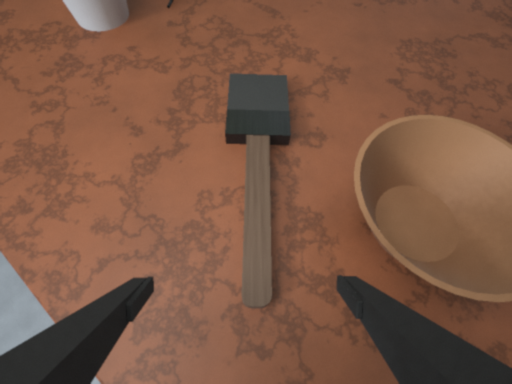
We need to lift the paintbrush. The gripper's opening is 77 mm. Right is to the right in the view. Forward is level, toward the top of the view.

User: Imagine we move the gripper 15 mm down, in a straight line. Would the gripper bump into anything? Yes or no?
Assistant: No
